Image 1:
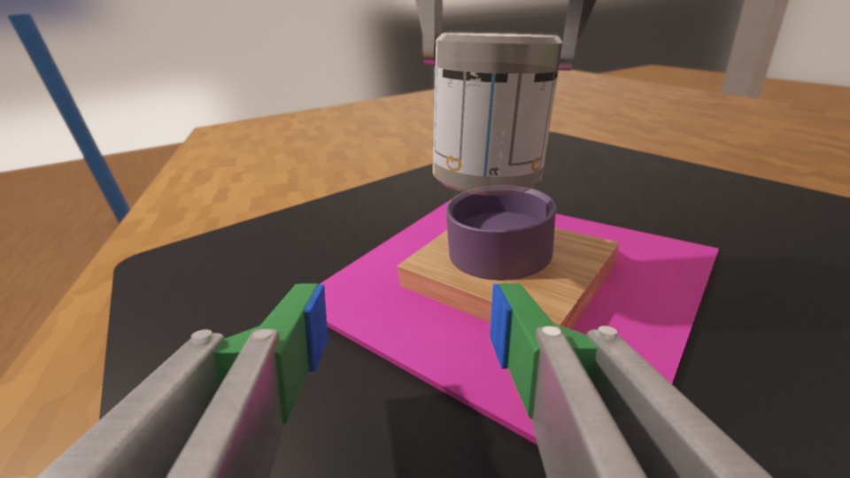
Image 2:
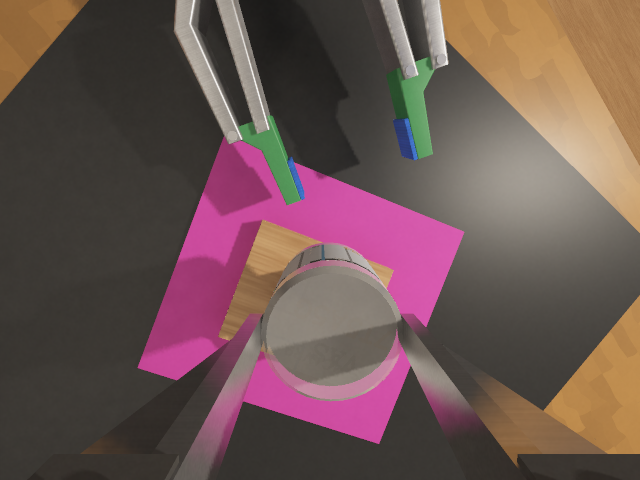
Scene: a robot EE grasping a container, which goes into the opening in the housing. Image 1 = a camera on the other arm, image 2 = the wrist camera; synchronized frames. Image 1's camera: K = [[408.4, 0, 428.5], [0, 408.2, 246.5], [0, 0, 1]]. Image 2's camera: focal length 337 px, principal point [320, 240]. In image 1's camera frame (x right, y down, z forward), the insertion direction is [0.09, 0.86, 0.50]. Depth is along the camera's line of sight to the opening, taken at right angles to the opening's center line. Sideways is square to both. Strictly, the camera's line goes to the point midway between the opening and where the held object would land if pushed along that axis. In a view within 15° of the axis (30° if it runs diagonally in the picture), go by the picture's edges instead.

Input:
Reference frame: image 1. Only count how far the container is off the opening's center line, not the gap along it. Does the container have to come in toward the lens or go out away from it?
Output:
out
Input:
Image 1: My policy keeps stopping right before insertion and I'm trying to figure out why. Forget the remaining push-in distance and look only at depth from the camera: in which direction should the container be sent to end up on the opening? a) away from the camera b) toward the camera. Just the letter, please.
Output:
a
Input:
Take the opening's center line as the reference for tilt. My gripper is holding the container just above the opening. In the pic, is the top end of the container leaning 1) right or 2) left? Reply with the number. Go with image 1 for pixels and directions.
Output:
1
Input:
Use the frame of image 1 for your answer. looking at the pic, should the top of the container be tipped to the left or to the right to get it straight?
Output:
left
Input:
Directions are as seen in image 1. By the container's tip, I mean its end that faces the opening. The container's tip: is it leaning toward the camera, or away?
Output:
toward
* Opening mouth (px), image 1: [499, 205]
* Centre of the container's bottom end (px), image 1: [486, 177]
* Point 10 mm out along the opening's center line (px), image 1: [499, 186]
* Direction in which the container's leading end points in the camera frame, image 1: [-0.02, 0.88, 0.48]
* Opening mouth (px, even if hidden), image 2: [318, 319]
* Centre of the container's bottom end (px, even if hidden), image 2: [328, 289]
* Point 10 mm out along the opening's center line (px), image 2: [320, 325]
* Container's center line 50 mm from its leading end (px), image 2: [331, 333]
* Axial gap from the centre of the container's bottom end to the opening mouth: 23.0 mm
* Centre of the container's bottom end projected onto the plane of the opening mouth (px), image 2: [323, 280]
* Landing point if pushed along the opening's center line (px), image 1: [487, 225]
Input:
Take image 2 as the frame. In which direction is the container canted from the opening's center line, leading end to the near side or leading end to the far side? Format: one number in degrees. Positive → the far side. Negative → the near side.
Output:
-1.5
